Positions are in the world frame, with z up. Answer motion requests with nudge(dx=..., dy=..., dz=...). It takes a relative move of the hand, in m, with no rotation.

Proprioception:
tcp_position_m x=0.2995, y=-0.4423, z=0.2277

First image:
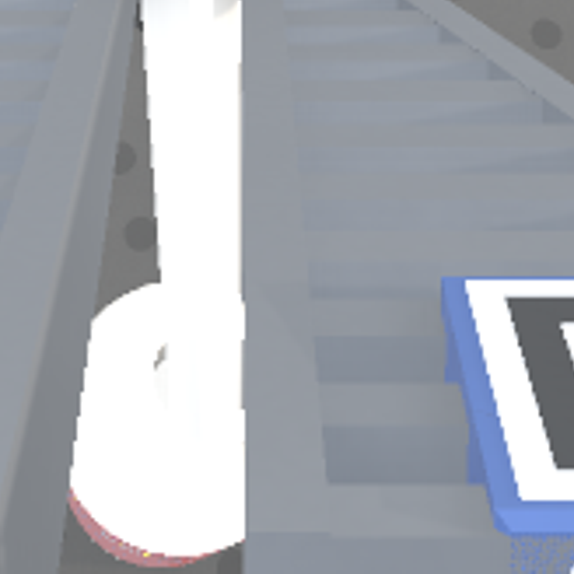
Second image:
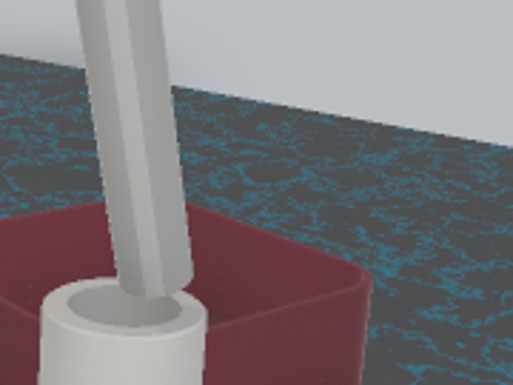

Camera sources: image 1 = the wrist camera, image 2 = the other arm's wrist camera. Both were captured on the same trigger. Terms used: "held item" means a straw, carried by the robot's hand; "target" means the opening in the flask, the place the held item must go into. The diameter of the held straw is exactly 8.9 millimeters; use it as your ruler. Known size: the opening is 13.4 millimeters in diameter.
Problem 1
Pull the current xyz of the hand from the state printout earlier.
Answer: x=0.2995, y=-0.4423, z=0.2277
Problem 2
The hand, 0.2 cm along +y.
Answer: nudge(dx=0.0000, dy=0.0020, dz=0.0000)
